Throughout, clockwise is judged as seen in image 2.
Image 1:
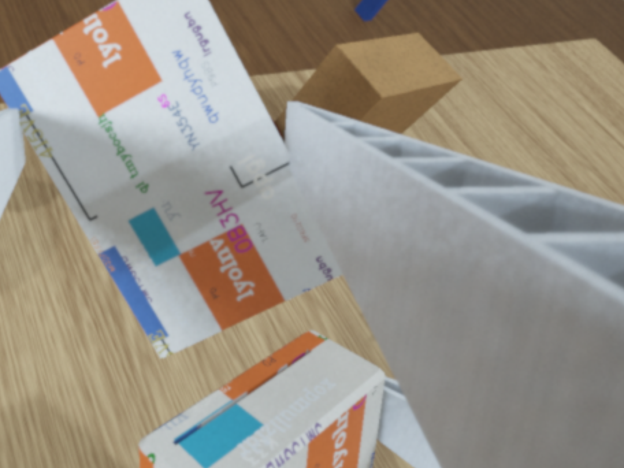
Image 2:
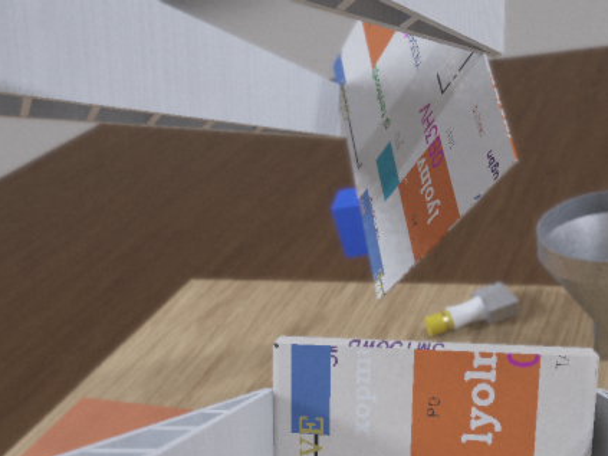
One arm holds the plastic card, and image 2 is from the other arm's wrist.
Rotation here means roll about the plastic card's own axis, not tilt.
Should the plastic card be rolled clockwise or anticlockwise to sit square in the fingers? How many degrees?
clockwise, 2 degrees
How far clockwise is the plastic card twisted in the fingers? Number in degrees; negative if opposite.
-2
